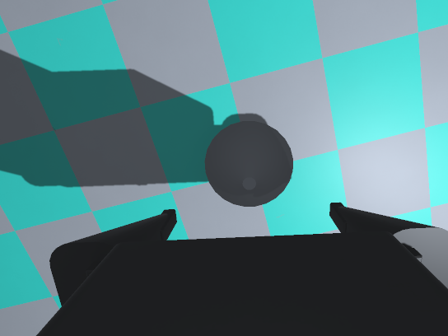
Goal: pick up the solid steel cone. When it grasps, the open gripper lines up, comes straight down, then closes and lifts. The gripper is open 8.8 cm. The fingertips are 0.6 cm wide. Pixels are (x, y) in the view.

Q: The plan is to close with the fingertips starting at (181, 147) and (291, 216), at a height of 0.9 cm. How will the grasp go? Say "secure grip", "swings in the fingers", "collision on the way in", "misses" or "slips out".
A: slips out
